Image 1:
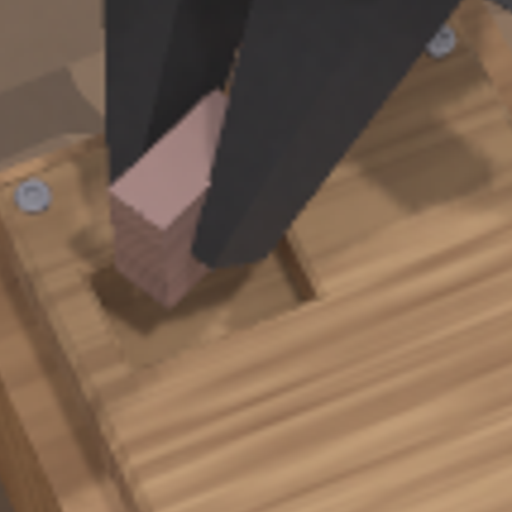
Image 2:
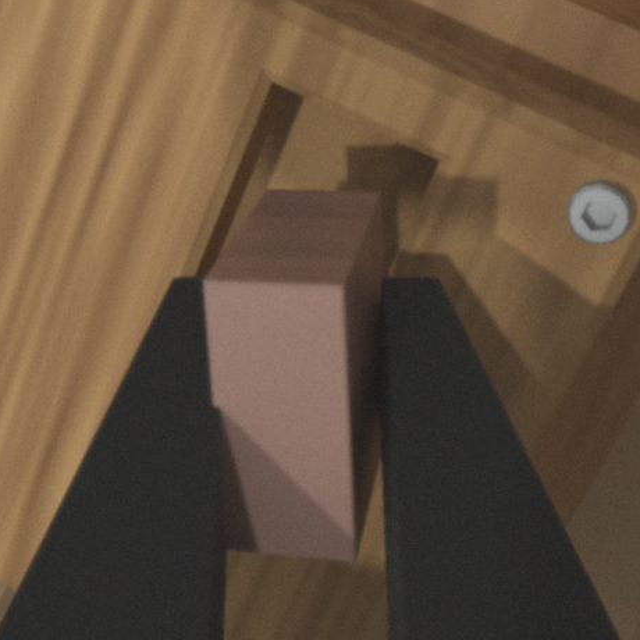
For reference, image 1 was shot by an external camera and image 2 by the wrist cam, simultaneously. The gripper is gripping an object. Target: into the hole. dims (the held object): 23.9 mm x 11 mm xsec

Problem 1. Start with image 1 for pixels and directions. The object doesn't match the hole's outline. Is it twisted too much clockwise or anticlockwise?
anticlockwise

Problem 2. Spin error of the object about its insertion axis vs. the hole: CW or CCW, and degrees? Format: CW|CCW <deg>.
CCW 25

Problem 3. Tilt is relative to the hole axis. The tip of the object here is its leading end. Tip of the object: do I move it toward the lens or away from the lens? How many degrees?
Away from the lens, 4°

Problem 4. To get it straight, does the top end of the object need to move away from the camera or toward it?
Toward

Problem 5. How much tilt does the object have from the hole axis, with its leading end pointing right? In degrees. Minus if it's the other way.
2

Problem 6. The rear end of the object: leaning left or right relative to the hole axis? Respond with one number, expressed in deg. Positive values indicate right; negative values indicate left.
-2

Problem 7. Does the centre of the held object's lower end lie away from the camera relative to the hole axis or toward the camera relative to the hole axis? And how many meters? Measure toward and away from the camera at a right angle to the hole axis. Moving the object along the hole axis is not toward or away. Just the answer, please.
0.0055 m away

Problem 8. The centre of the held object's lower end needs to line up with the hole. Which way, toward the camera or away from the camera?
Toward
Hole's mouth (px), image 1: (201, 282)
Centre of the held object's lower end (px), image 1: (195, 240)
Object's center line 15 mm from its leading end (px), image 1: (191, 184)
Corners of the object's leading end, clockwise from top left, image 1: (116, 271), (220, 172), (273, 210), (169, 310)
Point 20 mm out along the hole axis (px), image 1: (200, 217)
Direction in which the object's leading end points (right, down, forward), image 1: [0.07, 0.45, 0.89]
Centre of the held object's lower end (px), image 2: (329, 306)
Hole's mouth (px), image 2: (293, 258)
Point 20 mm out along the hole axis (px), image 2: (227, 341)
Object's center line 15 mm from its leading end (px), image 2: (298, 381)
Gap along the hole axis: 0.0033 m
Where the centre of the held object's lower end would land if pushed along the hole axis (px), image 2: (337, 293)
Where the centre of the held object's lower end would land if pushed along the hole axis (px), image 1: (195, 250)

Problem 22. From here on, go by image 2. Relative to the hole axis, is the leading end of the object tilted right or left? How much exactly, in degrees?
4° left
